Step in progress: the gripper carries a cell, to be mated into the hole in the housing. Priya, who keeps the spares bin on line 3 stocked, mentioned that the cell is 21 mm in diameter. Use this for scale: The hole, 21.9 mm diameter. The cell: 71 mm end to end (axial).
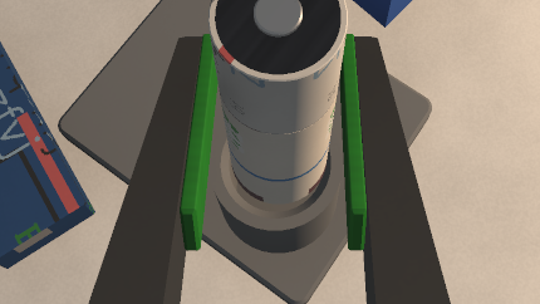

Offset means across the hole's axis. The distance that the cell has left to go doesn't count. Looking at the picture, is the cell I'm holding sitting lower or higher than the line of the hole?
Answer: lower
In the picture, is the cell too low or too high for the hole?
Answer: It's too low in the picture.
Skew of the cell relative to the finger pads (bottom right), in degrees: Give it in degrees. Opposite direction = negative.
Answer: -1
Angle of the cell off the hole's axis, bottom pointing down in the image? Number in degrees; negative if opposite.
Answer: 2
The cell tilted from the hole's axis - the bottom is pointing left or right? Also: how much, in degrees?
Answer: Left, 1°
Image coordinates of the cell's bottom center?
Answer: (278, 157)
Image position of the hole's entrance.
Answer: (275, 162)
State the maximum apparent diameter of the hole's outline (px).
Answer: 95 px
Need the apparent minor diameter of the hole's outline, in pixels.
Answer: 93 px
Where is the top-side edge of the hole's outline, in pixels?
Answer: (276, 116)
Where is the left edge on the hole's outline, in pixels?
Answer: (228, 162)
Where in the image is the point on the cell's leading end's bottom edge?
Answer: (278, 204)
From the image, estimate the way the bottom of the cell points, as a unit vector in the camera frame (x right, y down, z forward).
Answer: [-0.02, 0.48, 0.88]
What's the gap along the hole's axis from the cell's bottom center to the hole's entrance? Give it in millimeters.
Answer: Hard to tell when looking along the axis: probably 7 to 29 mm. A look from the side would settle it.
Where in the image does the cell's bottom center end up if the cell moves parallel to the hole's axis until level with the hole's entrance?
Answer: (279, 169)
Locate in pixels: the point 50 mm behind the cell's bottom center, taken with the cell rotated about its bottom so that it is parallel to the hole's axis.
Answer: (272, 79)
